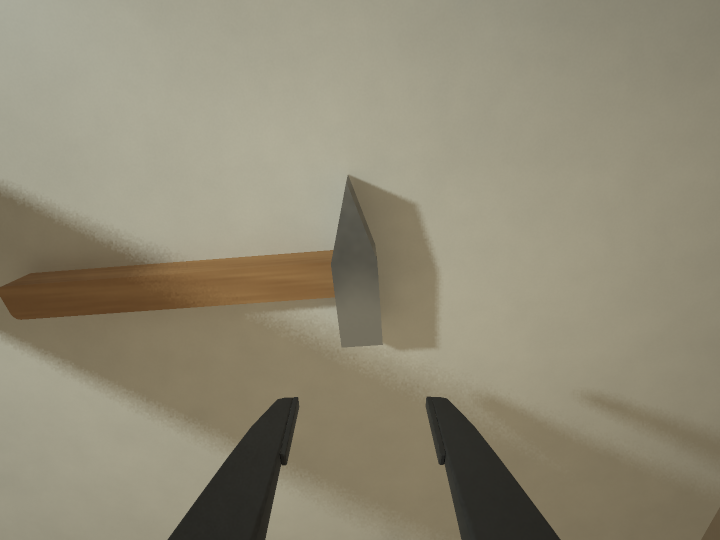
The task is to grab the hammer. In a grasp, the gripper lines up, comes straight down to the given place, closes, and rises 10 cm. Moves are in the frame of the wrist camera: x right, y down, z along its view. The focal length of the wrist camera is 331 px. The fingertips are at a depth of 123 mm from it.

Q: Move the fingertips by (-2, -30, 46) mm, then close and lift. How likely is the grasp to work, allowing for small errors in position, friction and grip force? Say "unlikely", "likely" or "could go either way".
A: likely

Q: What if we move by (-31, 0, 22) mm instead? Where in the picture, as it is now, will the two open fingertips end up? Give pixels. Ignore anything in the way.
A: (236, 381) and (343, 381)

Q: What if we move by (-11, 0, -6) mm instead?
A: (264, 408) and (397, 408)

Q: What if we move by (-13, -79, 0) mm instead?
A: (265, 187) and (391, 186)
